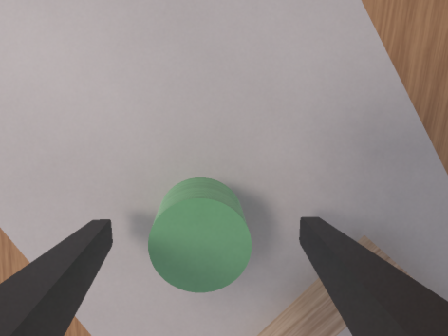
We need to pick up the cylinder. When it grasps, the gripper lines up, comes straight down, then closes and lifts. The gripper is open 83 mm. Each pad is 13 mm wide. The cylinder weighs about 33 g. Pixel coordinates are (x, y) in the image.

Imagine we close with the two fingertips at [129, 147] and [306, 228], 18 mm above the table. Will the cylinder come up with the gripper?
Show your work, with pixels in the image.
Way in: clear.
The fingers overlap it by 9 mm from their tips.
They only catch its edge, so the first finger pushes it aside.
Answer: No.
